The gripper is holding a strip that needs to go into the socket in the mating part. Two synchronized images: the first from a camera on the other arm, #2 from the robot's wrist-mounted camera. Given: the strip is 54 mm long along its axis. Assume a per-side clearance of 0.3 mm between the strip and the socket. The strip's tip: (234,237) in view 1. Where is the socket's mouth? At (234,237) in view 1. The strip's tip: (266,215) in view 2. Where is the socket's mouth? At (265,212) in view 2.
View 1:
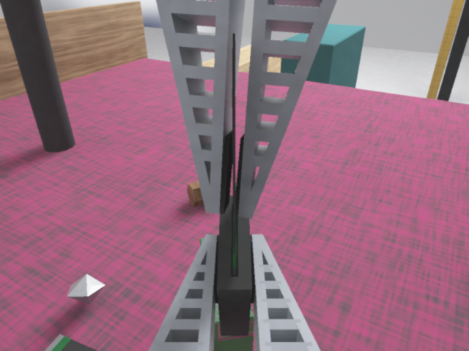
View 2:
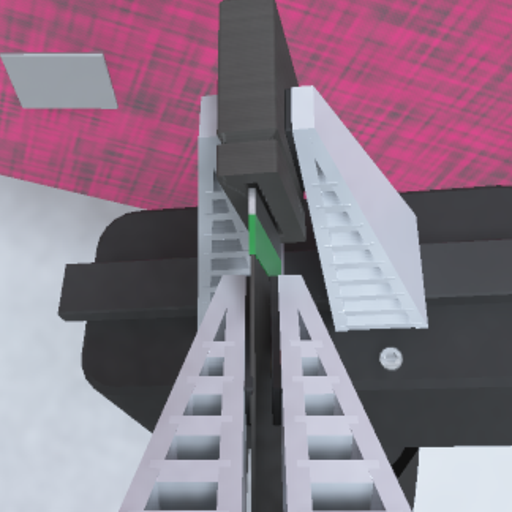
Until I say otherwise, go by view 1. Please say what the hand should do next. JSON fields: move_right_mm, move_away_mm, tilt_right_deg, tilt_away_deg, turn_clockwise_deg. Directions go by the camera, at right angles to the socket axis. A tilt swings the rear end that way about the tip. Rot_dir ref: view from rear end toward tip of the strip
{"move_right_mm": 0.0, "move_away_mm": 0.3, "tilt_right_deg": 0, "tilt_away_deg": 0, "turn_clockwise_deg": 0}
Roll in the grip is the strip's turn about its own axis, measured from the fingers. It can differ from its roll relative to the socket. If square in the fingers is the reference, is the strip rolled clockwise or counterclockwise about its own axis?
counterclockwise
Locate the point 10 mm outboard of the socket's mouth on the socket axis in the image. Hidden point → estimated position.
(234,215)
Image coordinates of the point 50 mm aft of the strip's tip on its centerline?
(233,80)
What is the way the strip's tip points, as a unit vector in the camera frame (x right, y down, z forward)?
[0.00, 0.71, 0.70]
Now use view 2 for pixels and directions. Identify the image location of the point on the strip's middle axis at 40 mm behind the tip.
(269,491)
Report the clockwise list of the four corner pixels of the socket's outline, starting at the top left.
(245,184), (256,183), (282,236), (273,236)
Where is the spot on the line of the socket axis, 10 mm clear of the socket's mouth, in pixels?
(266,273)
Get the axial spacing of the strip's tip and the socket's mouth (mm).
0.4 mm
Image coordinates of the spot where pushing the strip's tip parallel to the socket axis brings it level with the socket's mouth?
(266,213)
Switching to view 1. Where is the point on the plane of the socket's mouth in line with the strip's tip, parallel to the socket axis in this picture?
(234,238)
